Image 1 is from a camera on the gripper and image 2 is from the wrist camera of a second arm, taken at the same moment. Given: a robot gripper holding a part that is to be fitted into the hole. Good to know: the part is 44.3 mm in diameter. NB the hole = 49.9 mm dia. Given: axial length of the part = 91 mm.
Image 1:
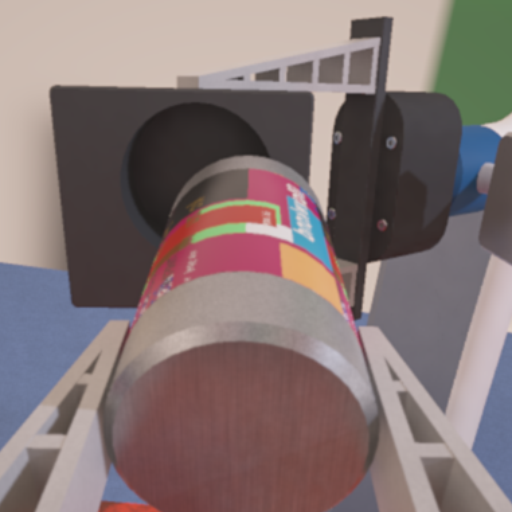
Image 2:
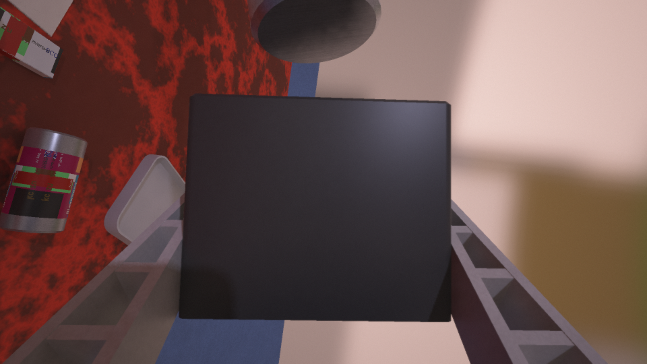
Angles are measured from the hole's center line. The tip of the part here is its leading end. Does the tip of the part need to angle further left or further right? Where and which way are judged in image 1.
Further left

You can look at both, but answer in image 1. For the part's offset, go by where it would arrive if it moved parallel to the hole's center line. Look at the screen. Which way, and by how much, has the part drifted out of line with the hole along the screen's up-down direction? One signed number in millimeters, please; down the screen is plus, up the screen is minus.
+9.1 mm

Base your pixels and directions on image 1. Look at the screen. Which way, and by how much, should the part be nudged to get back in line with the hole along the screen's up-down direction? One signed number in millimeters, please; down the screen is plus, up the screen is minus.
-9.1 mm

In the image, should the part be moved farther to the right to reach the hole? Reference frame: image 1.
No

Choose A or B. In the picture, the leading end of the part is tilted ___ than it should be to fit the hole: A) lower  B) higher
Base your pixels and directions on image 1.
B

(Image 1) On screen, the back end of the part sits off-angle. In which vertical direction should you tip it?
Up

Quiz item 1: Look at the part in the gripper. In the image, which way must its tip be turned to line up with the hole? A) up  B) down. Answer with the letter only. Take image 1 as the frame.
B
